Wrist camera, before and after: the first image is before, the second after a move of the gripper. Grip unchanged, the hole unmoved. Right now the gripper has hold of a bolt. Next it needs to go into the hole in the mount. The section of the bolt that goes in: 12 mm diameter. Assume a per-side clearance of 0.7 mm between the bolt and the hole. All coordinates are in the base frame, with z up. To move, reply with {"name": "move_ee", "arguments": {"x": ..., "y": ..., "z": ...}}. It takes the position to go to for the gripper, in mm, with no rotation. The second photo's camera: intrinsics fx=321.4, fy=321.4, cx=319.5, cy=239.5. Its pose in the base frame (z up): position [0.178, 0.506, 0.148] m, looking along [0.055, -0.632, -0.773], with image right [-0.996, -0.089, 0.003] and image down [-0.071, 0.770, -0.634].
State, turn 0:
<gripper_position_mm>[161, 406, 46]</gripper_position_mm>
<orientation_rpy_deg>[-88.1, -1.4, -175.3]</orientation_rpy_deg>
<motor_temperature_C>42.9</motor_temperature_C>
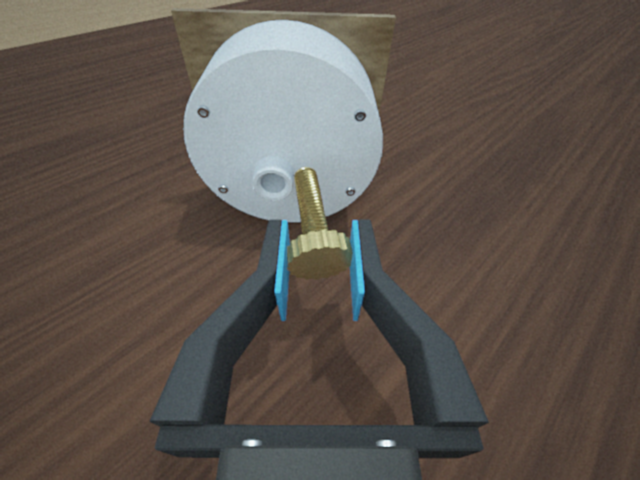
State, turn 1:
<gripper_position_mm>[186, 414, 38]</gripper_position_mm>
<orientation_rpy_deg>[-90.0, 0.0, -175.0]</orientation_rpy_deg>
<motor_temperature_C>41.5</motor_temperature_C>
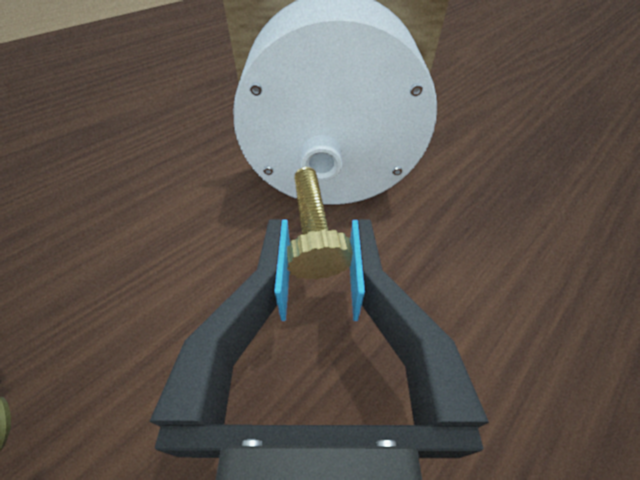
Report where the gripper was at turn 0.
[161, 406, 46]
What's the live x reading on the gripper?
186 mm
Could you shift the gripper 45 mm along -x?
{"name": "move_ee", "arguments": {"x": 141, "y": 414, "z": 38}}
